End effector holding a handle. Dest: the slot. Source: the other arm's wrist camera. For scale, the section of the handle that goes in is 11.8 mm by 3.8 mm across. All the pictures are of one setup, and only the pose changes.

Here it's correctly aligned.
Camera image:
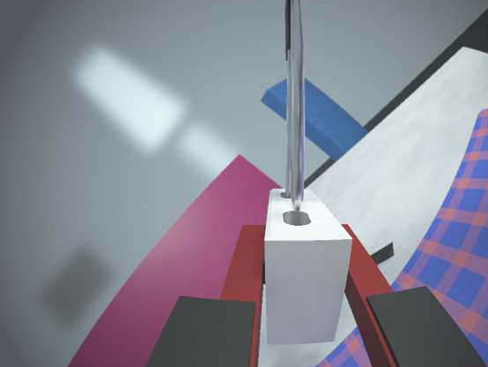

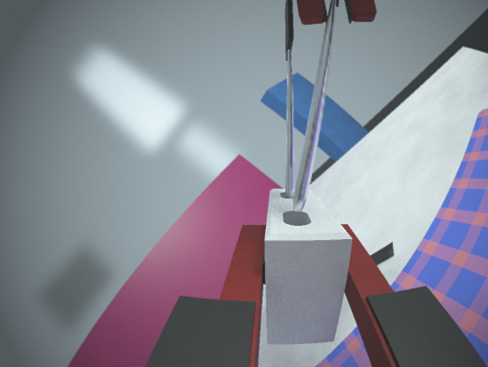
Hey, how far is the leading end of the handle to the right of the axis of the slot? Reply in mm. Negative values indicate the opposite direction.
0.4

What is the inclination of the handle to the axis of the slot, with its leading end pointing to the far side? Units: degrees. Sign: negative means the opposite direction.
-12.2

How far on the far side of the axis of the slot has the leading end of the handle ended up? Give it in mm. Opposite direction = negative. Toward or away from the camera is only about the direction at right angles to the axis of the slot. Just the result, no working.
-1.7

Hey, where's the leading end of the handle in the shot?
[297, 210]

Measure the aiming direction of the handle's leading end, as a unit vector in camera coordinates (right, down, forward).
[-0.20, 0.98, 0.03]

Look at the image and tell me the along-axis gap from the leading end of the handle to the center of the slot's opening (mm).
2.9 mm

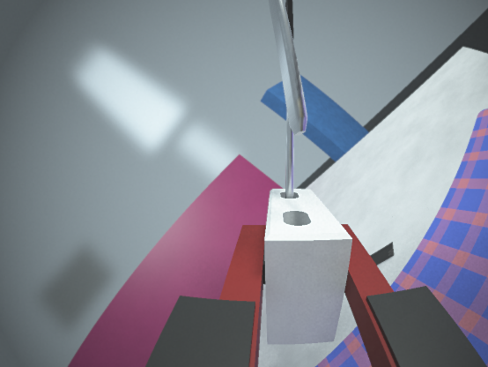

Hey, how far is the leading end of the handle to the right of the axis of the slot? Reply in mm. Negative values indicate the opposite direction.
0.7

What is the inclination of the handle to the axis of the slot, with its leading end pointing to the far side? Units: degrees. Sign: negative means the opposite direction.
-6.1

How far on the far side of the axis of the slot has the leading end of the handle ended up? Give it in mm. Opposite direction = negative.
-2.1

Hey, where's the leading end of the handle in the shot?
[299, 133]

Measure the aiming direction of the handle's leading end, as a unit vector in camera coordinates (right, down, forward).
[0.13, 0.99, 0.10]

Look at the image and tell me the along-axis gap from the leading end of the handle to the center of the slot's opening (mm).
29.4 mm

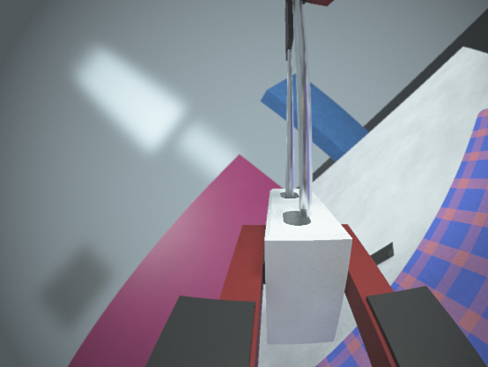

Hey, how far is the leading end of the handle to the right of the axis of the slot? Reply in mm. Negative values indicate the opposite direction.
3.5

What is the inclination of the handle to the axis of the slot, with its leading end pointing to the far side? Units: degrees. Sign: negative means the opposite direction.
2.0

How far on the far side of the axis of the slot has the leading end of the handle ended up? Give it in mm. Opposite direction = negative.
2.8

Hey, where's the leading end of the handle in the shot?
[305, 214]

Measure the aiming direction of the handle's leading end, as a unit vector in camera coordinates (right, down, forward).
[0.03, 0.97, 0.25]

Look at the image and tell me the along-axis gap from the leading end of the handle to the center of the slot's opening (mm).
0.3 mm

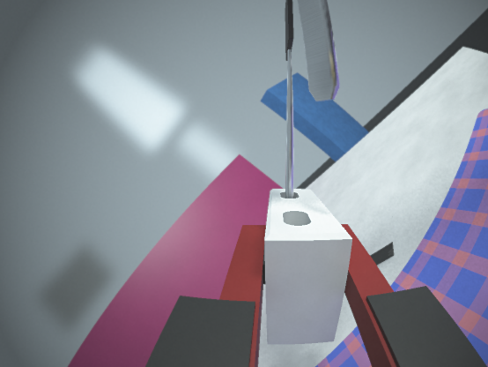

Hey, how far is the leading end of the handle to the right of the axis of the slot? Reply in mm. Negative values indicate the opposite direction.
9.2

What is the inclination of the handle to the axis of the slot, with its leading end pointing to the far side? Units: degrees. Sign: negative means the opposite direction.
6.1

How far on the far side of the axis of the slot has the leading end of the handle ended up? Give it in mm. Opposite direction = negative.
-3.8

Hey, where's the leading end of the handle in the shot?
[325, 100]

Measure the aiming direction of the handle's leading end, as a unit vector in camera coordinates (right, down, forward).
[0.10, 0.95, 0.31]

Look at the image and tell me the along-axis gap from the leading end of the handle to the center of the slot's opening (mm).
40.4 mm
